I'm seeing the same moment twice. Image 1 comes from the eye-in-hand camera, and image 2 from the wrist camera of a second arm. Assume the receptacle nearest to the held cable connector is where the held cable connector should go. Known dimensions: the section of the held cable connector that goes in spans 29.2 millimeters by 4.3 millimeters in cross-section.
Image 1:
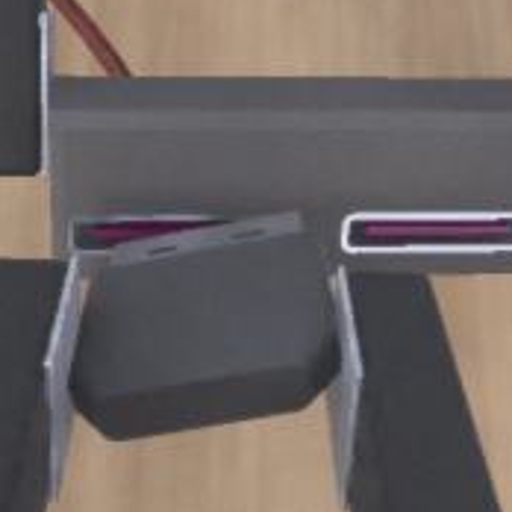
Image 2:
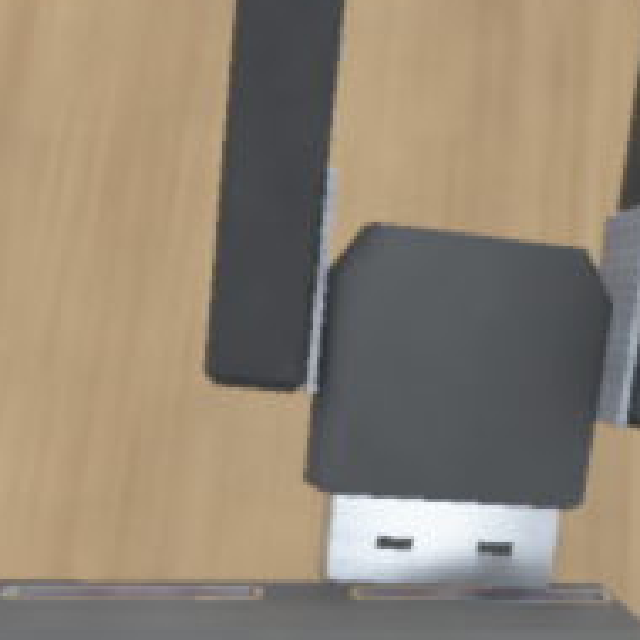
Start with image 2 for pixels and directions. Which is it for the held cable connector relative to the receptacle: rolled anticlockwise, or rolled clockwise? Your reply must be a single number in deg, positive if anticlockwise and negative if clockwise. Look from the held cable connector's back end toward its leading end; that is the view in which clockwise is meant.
14
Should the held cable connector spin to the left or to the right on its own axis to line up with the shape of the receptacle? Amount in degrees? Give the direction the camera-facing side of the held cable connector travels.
left, 14 deg
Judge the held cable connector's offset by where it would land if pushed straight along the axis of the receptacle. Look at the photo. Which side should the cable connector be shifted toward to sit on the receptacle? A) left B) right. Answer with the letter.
B
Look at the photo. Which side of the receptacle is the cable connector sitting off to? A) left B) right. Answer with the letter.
A
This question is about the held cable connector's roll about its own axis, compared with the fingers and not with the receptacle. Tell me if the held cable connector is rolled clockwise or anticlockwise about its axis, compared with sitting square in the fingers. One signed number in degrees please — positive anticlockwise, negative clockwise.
14
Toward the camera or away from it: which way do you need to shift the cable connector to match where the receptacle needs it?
Away
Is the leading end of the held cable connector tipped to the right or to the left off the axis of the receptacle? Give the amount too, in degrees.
left, 5 deg
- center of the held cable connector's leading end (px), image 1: (209, 238)
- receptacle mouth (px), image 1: (171, 234)
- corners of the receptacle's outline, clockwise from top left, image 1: (73, 221), (267, 220), (265, 247), (74, 249)
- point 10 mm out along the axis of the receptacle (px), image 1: (174, 268)
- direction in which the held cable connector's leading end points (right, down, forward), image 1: [0.01, -0.45, 0.89]
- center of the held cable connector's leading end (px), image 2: (433, 582)
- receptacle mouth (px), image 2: (480, 594)
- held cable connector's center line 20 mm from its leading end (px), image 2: (454, 419)
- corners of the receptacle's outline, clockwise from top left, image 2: (358, 589), (597, 591), (606, 599), (360, 598)
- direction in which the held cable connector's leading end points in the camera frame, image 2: [-0.10, 0.97, 0.20]
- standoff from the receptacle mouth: 1.5 mm
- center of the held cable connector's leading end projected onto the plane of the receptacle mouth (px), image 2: (433, 594)
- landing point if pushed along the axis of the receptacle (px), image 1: (208, 233)
